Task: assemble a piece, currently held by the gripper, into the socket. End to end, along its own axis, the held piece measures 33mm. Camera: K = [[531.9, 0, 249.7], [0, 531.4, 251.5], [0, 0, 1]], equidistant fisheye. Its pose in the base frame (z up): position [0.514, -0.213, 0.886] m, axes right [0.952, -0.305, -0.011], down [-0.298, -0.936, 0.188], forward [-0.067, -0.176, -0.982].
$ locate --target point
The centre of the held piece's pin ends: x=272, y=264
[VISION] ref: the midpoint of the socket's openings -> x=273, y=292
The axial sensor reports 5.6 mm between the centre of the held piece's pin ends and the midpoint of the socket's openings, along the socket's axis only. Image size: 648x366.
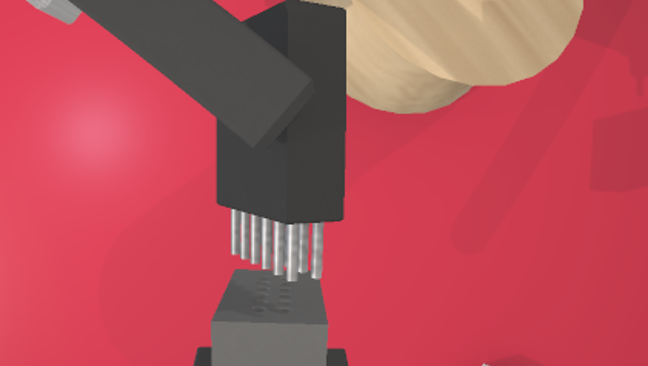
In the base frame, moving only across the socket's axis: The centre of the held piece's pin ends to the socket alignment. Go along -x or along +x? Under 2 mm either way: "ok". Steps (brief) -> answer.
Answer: Move right ≈ 0.3 mm, along [0.95, -0.31, 0.04]
Move farther from the camera ≈ 5.9 mm, along [0.04, 0.00, -1.00]
x: 0.3 × 0.95 + 5.9 × 0.04 = 0.5 mm
Answer: ok
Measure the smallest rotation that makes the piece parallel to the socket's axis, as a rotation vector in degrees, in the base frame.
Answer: [0, 0, 0]
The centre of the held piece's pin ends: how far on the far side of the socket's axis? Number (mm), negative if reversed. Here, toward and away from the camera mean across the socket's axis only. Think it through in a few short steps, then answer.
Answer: Leading end at x=272, y=264, socket at x=273, y=292
Gap along the axis ≈ 5.6 mm
Pushed straight in, it lands at x=271, y=303
Its miss has a component of 11.3 px closer to the camera
Scale that way ≈ 1.92 px/mm
Offset = 11.3 / 1.92 = 5.9 mm
Answer: -5.9
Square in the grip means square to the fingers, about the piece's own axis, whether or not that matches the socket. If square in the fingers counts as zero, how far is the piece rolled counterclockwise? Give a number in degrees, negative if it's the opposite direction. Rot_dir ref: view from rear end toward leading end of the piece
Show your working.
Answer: Across its leading end, its midline runs from x=256, y=266 to x=287, y=262
Square in the fingers, that would run from x=254, y=264 to x=290, y=264
So it's rolled about 29° counterclockwise
Answer: 29
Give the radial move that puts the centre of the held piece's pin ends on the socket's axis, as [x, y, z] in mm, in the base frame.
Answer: [0.5, -0.1, -5.9]
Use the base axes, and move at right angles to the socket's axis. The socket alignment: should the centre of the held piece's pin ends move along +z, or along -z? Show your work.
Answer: Move right ≈ 0.3 mm, along [0.95, -0.31, 0.04]
Move farther from the camera ≈ 5.9 mm, along [0.04, 0.00, -1.00]
z: 0.3 × 0.04 + 5.9 × -1.0 = -5.9 mm
Answer: -z
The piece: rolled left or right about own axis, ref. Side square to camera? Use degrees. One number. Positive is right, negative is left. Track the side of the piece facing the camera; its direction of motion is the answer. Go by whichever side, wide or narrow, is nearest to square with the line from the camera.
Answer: 27
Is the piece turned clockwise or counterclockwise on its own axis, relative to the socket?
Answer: Counterclockwise
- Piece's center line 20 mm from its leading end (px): x=274, y=118
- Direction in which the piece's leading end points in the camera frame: [-0.01, 0.98, 0.20]
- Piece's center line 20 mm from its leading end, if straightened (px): x=274, y=118
